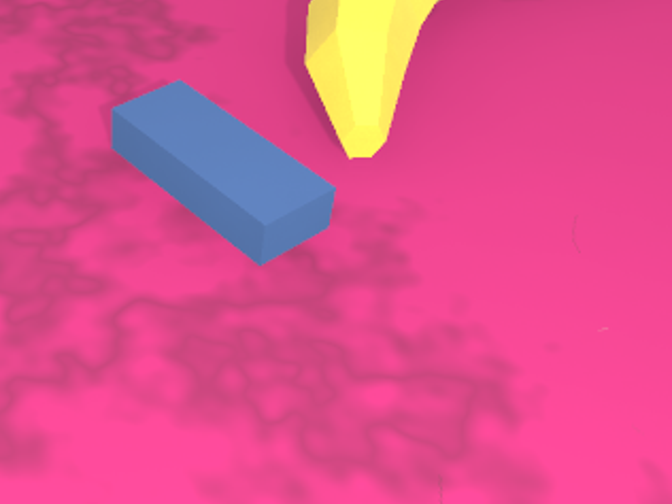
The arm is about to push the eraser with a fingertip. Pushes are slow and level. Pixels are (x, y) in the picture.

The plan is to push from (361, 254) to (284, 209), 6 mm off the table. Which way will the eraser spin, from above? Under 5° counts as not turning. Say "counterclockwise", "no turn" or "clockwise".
no turn

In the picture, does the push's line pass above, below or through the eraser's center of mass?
Through it

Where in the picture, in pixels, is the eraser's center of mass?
(217, 166)

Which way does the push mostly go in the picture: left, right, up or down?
left
